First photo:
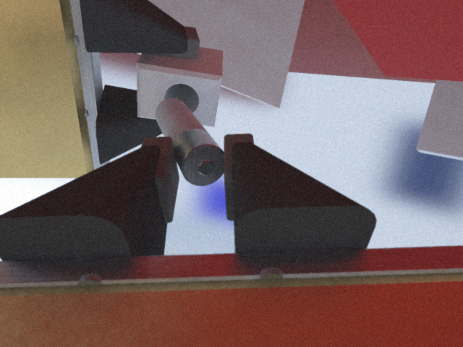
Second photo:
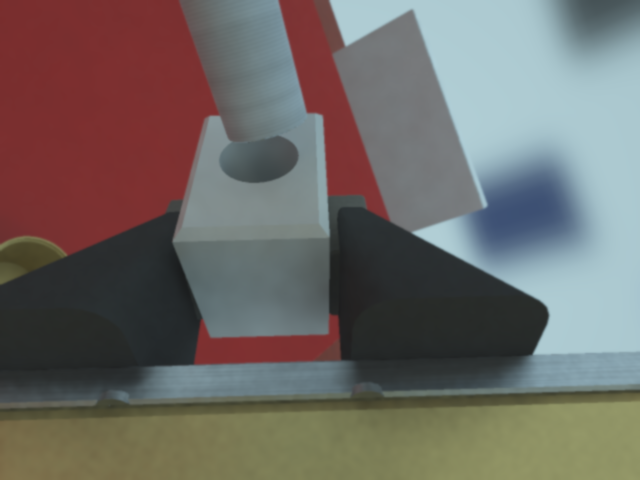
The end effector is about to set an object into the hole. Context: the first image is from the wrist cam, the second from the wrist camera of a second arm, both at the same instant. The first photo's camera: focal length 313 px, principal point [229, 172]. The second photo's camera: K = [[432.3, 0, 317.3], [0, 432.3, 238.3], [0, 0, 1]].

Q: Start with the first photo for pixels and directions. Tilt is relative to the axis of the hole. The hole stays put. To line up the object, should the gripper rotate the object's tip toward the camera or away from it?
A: Rotate the tip 15° toward the camera.
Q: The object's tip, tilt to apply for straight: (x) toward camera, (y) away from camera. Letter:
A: x
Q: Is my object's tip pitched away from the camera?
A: Yes.
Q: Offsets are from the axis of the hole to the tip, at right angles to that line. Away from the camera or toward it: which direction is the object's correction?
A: Toward the camera.
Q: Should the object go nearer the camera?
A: Yes
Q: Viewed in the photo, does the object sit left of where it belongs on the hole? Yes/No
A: Yes
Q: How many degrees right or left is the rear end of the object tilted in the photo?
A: 16° right.
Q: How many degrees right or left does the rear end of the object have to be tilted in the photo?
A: 16° left.
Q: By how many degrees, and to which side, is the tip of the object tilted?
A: 16° to the left
